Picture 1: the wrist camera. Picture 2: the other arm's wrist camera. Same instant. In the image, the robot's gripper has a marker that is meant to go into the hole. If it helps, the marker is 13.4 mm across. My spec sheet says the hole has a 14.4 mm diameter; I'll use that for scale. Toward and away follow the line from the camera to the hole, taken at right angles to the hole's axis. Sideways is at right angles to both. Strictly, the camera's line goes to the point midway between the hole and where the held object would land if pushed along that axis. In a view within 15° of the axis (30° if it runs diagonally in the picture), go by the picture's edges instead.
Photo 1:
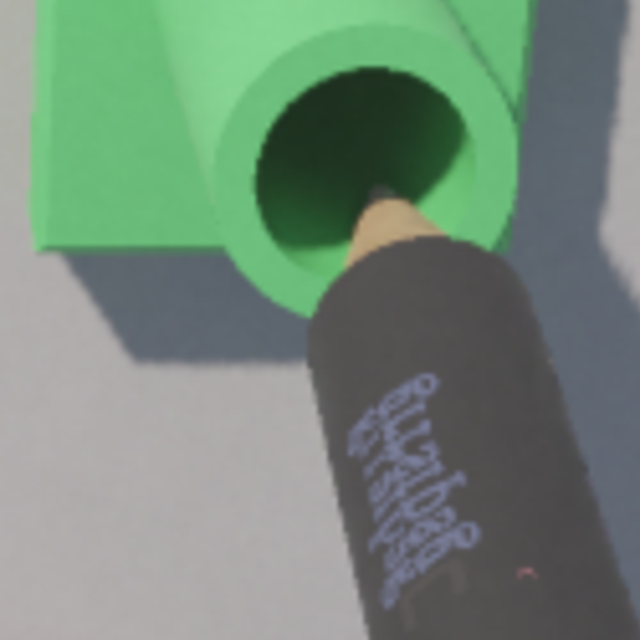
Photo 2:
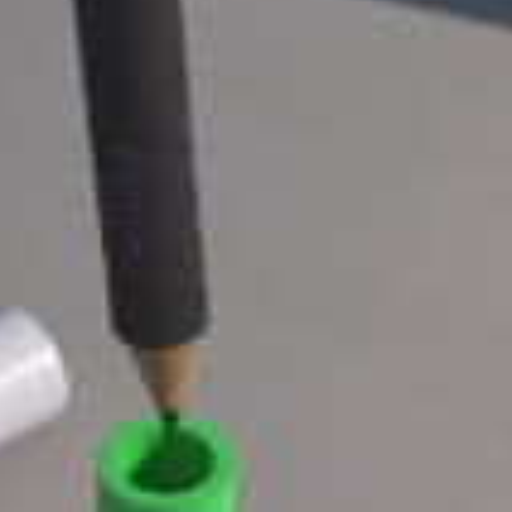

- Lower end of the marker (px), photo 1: [380, 195]
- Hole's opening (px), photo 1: [364, 176]
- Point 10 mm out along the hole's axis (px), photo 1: [386, 225]
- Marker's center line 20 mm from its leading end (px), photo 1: [424, 353]
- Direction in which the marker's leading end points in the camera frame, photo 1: [0.00, -0.64, 0.77]
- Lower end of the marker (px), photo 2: [171, 429]
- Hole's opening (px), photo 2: [165, 460]
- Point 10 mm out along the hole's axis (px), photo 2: [168, 408]
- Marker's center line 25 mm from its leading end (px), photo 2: [156, 281]
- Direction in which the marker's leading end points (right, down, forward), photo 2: [0.05, 0.85, 0.53]
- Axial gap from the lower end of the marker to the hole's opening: 6.5 mm
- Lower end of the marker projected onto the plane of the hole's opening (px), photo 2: [169, 462]
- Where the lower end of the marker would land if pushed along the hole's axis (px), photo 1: [366, 164]
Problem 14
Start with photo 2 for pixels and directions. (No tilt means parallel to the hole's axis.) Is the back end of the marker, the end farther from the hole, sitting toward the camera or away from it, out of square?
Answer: Away from it
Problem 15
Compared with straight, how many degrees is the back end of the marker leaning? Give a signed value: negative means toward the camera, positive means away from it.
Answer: +6.3°
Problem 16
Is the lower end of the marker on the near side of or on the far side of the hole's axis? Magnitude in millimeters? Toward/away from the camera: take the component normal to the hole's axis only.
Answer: 0.6 mm to the near side
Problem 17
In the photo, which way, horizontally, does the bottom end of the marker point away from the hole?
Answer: Right
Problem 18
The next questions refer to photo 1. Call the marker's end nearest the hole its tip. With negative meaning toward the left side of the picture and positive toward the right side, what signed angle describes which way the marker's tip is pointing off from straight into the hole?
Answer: +4.2°
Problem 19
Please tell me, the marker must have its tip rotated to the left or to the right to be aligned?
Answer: To the left.
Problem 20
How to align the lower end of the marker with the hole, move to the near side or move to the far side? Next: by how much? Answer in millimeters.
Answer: 0.7 mm to the far side
